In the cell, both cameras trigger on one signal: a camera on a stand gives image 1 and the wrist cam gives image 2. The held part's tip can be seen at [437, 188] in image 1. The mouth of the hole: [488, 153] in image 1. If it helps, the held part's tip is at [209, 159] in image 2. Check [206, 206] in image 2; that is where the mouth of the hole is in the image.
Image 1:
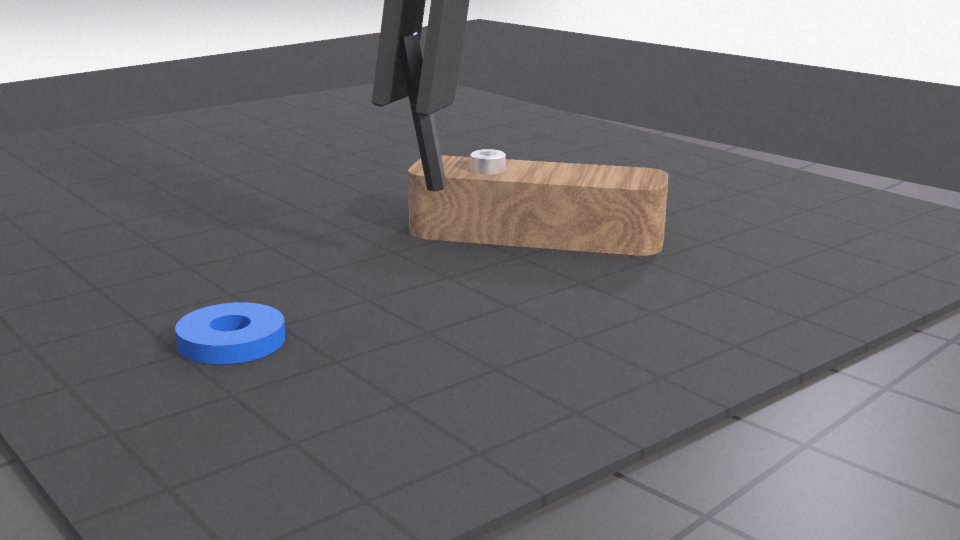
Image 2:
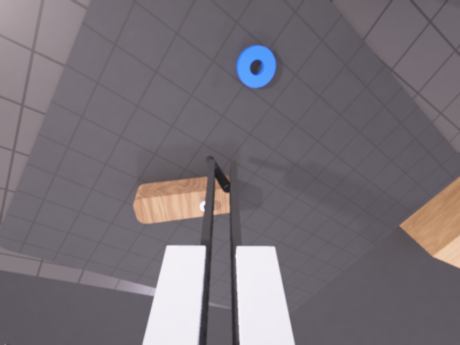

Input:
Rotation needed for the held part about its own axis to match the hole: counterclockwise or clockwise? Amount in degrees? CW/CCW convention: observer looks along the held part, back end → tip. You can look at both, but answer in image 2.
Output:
Hard to tell from this view: probably between 12 deg clockwise and 30 deg counterclockwise. A closer look or another angle would help.
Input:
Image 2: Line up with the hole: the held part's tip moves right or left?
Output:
Left
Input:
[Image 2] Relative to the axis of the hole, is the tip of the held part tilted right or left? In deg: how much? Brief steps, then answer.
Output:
Tip at [209, 159]
30 mm back along its center line: [221, 178]
If it were straight, that would be at [213, 182]
The difference has a component of 8.2 px right
At about 1.68 px/mm, that's 8.2 / 1.68 = 4.9 mm
Its back end leans asin(4.9 / 30) = 9° that way, so its tip points left
Answer: Left, 9 deg
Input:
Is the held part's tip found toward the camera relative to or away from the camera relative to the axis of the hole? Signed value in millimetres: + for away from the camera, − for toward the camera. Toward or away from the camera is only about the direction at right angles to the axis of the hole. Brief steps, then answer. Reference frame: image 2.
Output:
Image 2: tip at [209, 159], hole at [206, 206]
Image 1: tip at [437, 188], hole at [488, 153]
Let g be the gap along the axis, d the offset away from image 2's camera, and s the offset to the right in image 2
s ≈ 6.8 mm
In image 2 it looks -32.8 mm out along the axis: 0.63 g + 0.78 d - 0.02 s = -32.8
In image 1 it looks -9.8 mm out along the axis: 0.97 g + 0.25 d + 0.04 s = -9.8
Solving: g = 0.5 mm, d = -42.3 mm
Answer: -42.3
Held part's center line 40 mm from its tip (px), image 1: [409, 47]
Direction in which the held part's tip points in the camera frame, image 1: [0.17, 0.91, 0.37]
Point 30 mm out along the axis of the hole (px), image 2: [210, 234]
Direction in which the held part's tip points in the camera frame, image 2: [-0.31, -0.43, 0.85]
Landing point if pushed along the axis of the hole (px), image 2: [209, 158]
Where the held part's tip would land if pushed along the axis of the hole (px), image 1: [437, 190]
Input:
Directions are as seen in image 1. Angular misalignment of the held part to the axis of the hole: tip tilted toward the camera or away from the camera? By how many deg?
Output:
Away, 1 deg
